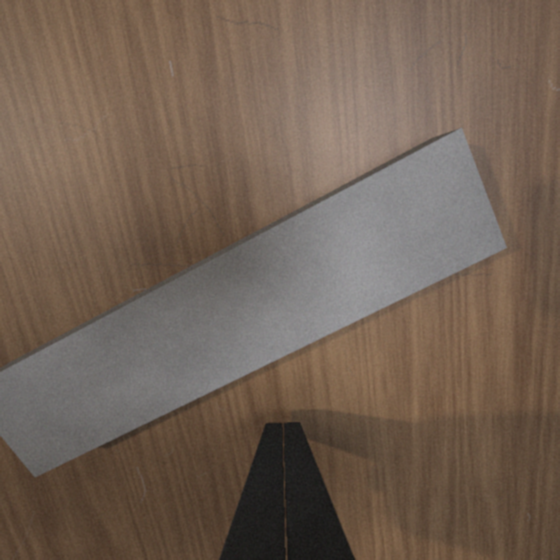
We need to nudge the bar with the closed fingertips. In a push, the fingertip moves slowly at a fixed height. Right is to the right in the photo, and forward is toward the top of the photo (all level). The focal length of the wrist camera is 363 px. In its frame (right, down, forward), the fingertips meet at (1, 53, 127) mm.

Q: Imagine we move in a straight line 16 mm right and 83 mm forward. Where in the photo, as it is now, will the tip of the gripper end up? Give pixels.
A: (338, 186)

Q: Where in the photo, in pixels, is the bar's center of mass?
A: (227, 312)

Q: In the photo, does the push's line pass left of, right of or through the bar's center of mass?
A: Right of it

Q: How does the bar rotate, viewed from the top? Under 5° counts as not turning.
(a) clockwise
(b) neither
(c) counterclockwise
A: c

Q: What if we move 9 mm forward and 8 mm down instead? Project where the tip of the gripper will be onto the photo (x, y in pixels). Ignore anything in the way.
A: (282, 397)

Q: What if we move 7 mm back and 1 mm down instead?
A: (282, 448)
